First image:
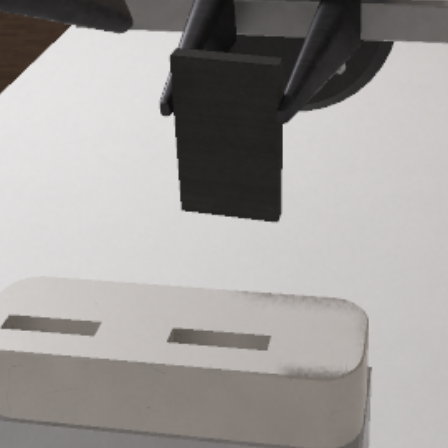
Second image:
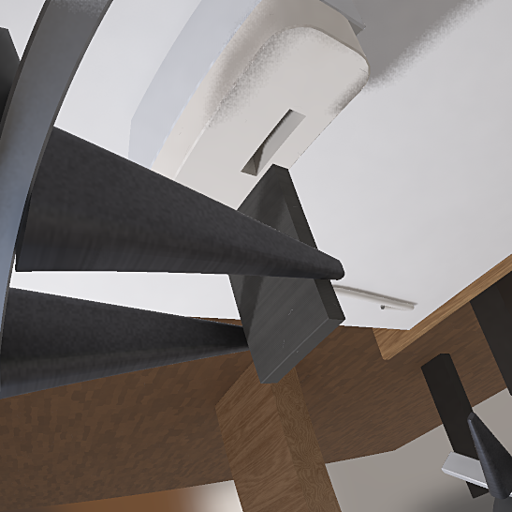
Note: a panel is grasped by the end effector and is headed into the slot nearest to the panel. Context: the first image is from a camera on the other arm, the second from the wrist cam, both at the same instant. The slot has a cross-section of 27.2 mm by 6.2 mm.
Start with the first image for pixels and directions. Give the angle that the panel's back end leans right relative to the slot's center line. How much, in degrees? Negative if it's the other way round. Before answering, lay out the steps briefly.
Leading end at [231, 212]
30 mm back along its center line: [228, 107]
If it were straight, that would be at [223, 104]
The difference has a component of 4.3 px right
At about 4.19 px/mm, that's 4.3 / 4.19 = 1.0 mm
Its back end leans asin(1.0 / 30) = 2° that way, so its leading end points left
Answer: 2
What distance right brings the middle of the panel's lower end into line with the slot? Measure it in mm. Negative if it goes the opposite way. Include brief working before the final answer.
Leading end at [231, 212], slot at [219, 339]
Gap along the axis ≈ 31.3 mm
Pushed straight in, it lands at [238, 308]
Its miss has a component of 22.5 px right
Scale that way ≈ 3.68 px/mm
Offset = 22.5 / 3.68 = 6.1 mm
Answer: -6.1
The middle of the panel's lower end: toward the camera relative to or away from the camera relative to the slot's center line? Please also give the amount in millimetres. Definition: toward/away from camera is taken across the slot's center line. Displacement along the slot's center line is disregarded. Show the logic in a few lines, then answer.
The first image: leading end at [231, 212], slot at [219, 339]
The second image: leading end at [250, 202], slot at [271, 144]
Let g be the gap along the axis, d the offset away from the first image's camera, and s the offset to the right in the first image
s ≈ 6.1 mm
In the first image it looks 32.1 mm out along the axis: 0.77 g + 0.63 d - 0.01 s = 32.1
In the second image it looks 12.6 mm out along the axis: 0.67 g - 0.34 d - 0.66 s = 12.6
Solving: g = 31.3 mm, d = 12.8 mm
Answer: away, 12.8 mm
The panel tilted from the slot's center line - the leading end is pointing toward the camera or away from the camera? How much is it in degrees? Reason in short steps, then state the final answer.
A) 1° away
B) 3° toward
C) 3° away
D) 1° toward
If it were straight, the panel would be seen about 59° from end-on
It's seen about 56° from end-on
Its back end leans 59 - 56 = 3° toward the camera, so its leading end points away from the camera
Answer: C
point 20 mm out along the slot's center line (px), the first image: [213, 277]
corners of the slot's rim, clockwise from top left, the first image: [172, 327], [271, 335], [267, 350], [166, 342]
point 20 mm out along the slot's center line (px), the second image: [282, 190]
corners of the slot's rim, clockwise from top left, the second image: [289, 108], [306, 116], [256, 176], [240, 171]
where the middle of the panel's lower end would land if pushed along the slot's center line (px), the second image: [238, 124]
